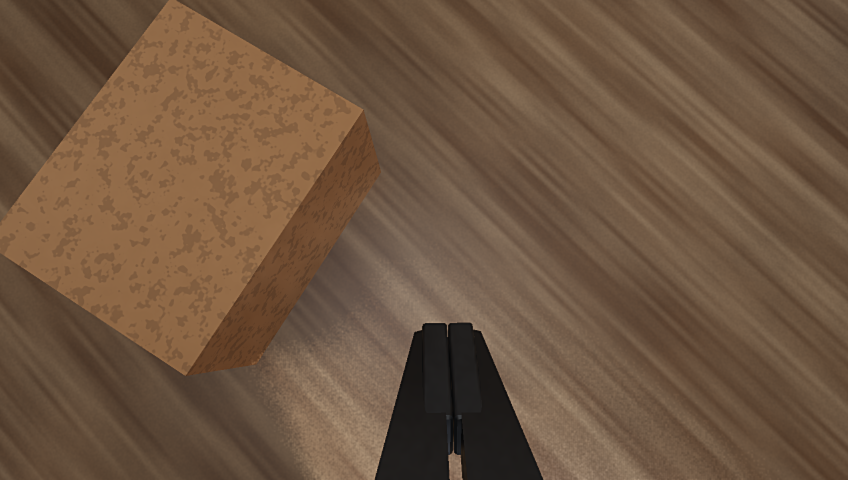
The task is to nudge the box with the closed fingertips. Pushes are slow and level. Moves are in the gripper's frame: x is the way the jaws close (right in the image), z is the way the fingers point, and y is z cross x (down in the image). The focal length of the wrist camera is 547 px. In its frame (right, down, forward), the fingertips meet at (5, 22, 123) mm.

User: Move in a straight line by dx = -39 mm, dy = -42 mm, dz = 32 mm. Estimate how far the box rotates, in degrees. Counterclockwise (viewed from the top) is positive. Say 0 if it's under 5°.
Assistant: 32
